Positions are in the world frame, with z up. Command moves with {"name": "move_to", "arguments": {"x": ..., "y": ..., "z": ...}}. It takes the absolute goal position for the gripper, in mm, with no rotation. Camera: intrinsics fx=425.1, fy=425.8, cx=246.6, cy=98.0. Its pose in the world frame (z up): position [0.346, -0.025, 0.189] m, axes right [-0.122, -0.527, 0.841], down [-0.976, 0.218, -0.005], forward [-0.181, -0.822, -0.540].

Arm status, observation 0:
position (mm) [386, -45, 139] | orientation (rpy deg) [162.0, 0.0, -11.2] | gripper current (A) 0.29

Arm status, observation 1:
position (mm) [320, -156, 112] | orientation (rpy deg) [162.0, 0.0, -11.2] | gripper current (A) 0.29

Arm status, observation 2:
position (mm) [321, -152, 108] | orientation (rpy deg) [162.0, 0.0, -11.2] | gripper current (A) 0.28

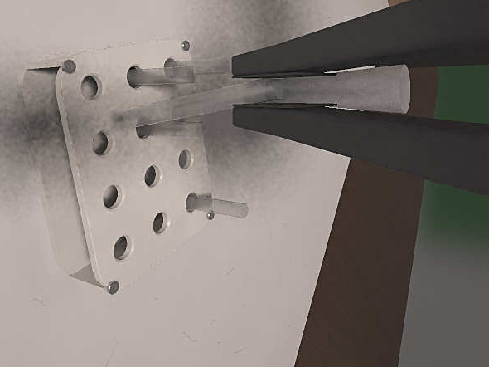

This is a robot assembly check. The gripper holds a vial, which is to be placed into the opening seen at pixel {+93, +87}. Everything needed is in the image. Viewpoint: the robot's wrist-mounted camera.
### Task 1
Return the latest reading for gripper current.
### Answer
0.28 A

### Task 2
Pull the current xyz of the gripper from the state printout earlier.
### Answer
[321, -152, 108]

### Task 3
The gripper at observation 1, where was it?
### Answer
[320, -156, 112]

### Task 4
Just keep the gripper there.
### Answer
{"name": "move_to", "arguments": {"x": 321, "y": -152, "z": 108}}
